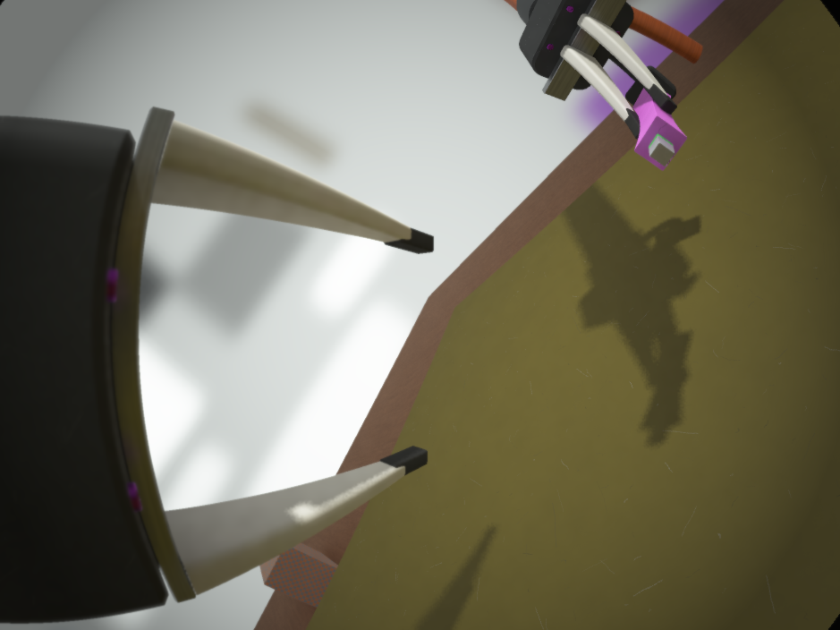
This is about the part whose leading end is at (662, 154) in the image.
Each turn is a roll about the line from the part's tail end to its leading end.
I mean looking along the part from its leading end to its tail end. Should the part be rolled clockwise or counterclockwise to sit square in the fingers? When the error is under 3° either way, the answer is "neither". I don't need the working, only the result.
clockwise
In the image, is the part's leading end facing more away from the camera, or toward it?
toward
